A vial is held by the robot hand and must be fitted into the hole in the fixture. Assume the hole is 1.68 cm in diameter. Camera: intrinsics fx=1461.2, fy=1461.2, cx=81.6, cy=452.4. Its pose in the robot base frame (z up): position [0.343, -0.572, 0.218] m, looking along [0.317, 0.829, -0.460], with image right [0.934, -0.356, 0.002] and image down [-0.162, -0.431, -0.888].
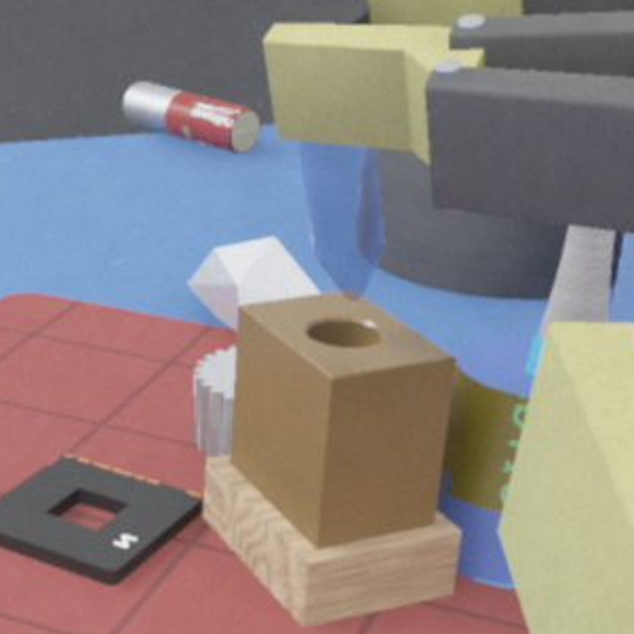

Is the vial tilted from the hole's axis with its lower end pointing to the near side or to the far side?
Far side
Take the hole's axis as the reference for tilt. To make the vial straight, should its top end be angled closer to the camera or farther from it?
It should be angled farther from the camera.
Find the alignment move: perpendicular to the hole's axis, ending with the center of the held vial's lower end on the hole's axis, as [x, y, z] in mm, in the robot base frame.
[-1.7, -0.1, 0.0]
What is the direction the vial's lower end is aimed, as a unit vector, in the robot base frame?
[0.29, 0.15, -0.94]
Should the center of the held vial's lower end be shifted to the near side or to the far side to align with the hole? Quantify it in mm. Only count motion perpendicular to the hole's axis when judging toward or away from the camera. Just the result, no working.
Near side, 1 mm
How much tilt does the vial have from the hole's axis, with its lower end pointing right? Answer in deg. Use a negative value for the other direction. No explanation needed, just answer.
10
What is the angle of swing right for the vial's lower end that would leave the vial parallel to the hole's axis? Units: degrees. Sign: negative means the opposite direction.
-10
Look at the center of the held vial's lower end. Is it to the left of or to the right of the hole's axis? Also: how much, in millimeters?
Right, 1 mm
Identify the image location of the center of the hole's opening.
(344, 331)
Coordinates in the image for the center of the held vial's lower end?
(354, 295)
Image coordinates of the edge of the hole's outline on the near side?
(343, 346)
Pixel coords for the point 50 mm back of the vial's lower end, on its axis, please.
(330, 98)
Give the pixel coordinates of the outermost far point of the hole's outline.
(345, 318)
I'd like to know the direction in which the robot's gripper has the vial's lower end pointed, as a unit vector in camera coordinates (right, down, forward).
[0.22, 0.73, 0.65]
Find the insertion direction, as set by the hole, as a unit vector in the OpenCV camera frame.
[0.00, 0.89, 0.46]
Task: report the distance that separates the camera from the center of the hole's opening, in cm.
33.6 cm
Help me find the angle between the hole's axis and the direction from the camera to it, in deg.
68°
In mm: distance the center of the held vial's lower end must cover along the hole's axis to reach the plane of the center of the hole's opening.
8 mm
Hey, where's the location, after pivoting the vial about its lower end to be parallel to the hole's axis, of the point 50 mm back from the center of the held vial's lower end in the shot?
(375, 70)
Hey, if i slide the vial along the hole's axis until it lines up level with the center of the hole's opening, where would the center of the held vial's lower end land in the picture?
(351, 330)
